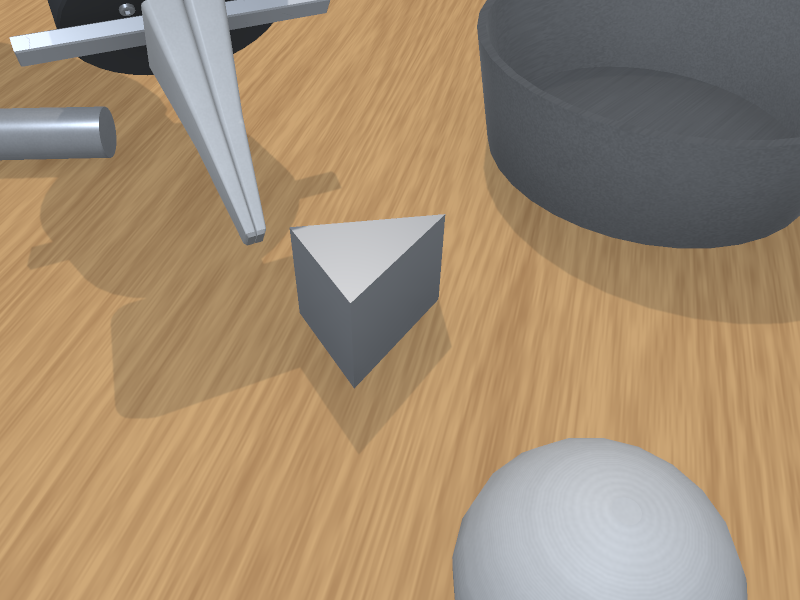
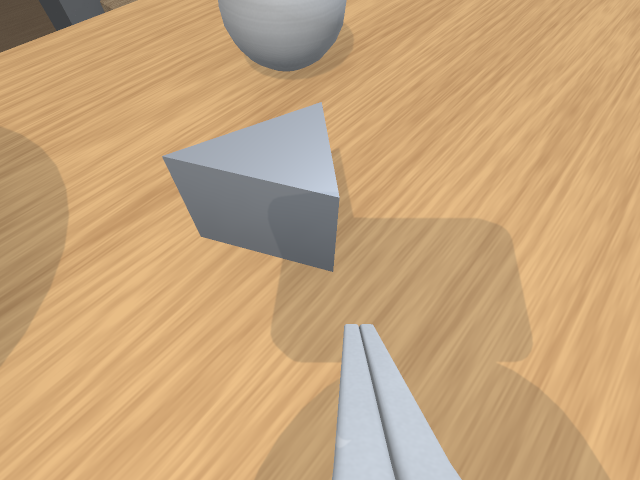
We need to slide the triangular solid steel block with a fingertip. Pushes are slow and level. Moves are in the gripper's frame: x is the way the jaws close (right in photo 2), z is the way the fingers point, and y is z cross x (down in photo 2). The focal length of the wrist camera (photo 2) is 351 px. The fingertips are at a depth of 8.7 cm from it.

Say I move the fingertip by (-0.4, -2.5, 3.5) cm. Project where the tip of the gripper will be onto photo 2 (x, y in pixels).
(337, 206)

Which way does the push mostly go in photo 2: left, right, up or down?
up

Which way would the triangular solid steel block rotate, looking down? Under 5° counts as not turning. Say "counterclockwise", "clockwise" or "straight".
counterclockwise
